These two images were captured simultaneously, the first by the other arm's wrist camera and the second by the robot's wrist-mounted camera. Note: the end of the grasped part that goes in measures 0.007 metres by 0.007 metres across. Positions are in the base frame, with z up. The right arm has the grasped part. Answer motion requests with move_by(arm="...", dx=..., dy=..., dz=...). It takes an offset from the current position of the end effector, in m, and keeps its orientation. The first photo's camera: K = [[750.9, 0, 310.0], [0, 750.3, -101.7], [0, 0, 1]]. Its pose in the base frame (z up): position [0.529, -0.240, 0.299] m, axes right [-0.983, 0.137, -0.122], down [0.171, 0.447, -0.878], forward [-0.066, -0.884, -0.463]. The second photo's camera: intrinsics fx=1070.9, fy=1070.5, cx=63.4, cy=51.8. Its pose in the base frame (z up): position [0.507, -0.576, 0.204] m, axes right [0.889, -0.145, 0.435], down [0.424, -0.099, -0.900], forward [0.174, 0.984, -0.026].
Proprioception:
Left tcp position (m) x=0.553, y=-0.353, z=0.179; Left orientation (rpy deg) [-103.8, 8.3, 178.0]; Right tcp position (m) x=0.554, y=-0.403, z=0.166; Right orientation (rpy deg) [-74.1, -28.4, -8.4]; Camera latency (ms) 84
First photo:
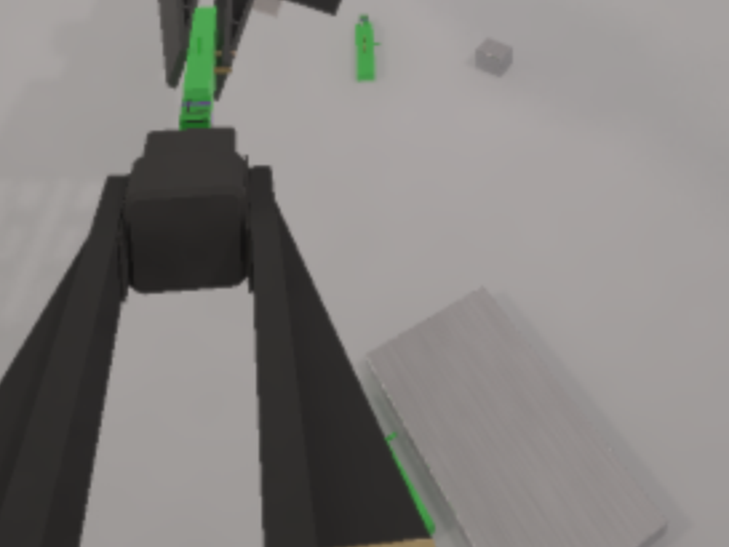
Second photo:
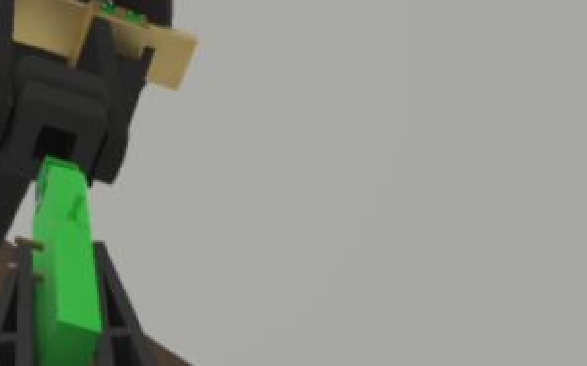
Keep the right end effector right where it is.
move_by(arm="right", dx=0.000, dy=0.000, dz=0.000)
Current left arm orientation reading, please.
[-103.8, 8.3, 178.0]
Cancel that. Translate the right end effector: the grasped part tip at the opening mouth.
move_by(arm="right", dx=0.000, dy=0.013, dz=0.004)
